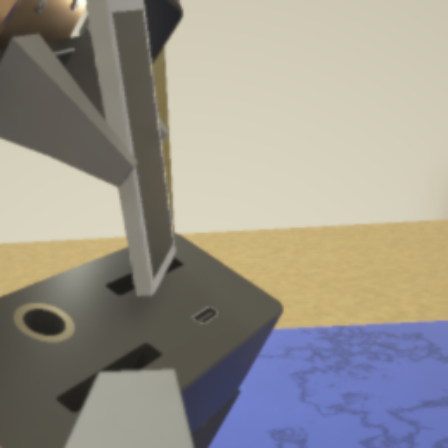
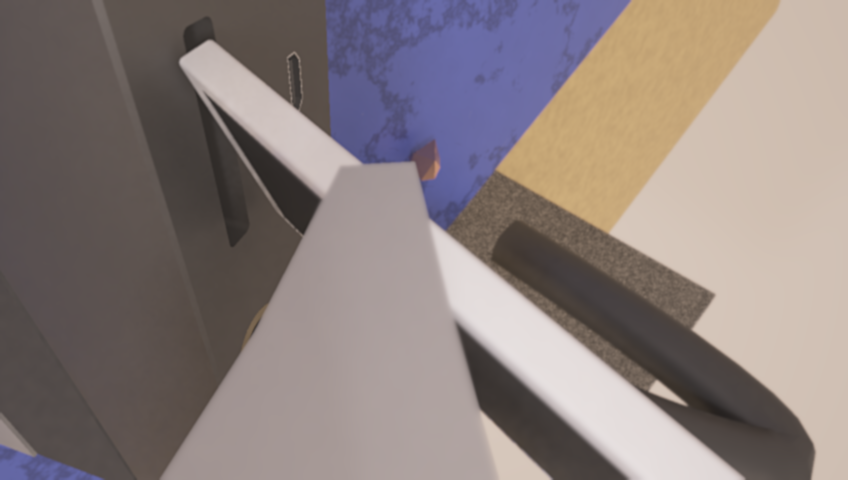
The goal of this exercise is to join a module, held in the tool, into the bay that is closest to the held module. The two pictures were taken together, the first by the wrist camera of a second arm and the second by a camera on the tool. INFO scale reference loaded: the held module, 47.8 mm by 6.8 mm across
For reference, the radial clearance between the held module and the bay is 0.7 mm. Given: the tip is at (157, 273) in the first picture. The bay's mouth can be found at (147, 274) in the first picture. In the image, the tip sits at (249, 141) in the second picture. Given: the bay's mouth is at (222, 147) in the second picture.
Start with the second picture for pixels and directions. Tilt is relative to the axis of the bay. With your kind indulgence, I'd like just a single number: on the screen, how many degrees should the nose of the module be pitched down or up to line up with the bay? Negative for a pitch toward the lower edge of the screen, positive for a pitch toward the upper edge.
-21.6°
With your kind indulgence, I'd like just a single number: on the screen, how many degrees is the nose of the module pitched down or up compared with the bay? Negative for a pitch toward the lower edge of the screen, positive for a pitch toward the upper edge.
+21.6°
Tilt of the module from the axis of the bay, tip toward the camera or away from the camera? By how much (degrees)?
Away, 18.8°
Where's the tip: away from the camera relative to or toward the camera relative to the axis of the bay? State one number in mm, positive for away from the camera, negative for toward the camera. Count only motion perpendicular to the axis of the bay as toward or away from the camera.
+4
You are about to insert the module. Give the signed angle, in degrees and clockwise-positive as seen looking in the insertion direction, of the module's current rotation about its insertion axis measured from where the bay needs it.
-22.6°
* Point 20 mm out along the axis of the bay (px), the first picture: (162, 232)
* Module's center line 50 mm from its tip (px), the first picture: (138, 142)
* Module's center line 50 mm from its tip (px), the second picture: (419, 297)
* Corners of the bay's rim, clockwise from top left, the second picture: (181, 29), (210, 13), (250, 228), (230, 250)
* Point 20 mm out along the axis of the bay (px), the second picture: (314, 170)
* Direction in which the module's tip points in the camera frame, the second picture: [-0.70, -0.59, 0.40]
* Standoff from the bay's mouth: 3 mm
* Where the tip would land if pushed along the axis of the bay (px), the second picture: (234, 137)
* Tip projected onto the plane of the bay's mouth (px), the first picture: (155, 280)
